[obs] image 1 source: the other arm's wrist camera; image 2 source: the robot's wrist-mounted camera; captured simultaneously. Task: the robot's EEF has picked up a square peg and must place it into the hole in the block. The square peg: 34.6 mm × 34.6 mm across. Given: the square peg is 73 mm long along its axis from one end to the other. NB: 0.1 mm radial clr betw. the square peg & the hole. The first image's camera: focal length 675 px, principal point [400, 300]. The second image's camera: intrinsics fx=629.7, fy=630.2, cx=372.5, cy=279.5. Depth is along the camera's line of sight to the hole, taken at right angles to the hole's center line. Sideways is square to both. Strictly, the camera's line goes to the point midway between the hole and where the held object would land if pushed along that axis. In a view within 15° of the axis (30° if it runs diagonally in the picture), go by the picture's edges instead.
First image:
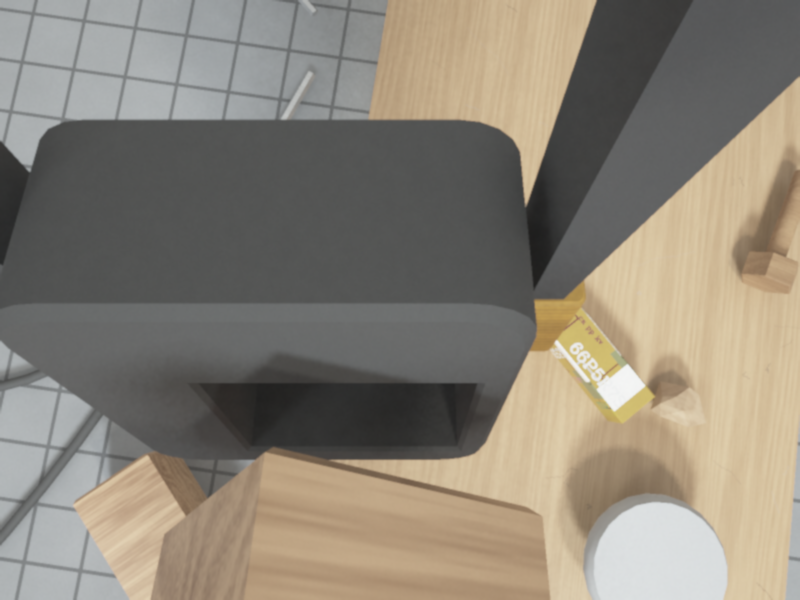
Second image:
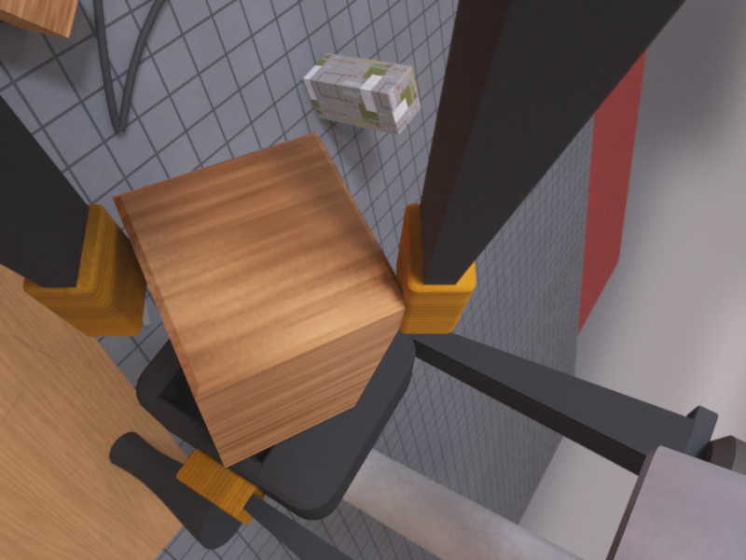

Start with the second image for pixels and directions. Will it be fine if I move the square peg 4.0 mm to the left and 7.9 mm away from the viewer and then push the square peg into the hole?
No. Tilt the square peg's back end 6° to the left and 7° away from the viewer, pivoting on its tip. Roll it 32° anticlockwise, as seen from its back end. Then make that move, and slide it straight in.
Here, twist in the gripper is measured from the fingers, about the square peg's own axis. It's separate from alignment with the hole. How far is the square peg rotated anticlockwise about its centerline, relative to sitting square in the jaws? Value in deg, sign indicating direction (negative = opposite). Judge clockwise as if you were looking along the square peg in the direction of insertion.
+26
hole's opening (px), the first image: [346, 423]
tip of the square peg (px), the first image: [342, 516]
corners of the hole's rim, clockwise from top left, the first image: [194, 384], [479, 384], [457, 450], [251, 450]
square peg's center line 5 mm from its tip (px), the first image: [339, 557]
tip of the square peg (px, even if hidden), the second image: [263, 375]
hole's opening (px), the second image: [246, 374]
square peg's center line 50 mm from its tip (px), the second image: [263, 303]
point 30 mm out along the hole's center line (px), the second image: [225, 333]
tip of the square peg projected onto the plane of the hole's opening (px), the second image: [271, 392]
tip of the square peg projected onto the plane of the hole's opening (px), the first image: [346, 405]
